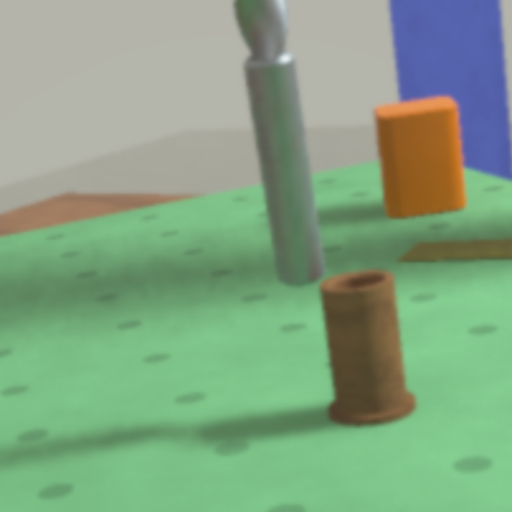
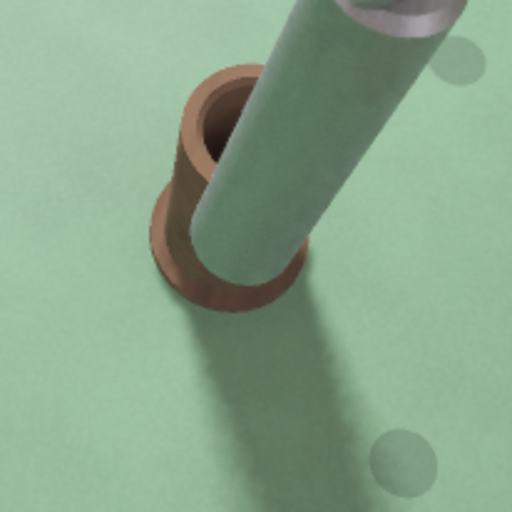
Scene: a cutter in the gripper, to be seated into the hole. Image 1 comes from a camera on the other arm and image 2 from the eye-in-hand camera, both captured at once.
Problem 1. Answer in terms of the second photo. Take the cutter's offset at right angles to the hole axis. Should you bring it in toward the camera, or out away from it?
Out away from it

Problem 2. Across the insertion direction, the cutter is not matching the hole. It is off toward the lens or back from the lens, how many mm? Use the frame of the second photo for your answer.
Toward the lens, 14.4 mm.

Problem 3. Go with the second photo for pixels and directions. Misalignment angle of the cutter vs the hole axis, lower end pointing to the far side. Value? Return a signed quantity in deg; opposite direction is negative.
-3

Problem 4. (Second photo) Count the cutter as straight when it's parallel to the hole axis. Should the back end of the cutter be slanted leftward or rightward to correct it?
It should be slanted leftward.
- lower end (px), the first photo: (302, 279)
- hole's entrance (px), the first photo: (356, 280)
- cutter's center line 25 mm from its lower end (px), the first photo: (287, 181)
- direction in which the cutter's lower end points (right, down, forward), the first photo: [0.16, 0.88, 0.45]
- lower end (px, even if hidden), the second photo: (240, 239)
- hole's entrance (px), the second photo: (257, 130)
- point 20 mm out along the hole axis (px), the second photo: (281, 44)
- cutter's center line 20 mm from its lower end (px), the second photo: (285, 162)
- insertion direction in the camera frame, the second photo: [0.00, 0.48, 0.88]
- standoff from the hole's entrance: 0.7 mm
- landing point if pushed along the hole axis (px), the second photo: (239, 241)
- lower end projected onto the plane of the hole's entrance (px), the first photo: (302, 281)

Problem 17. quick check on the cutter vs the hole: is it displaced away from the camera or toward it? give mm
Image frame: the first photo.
away from the camera, 6.2 mm
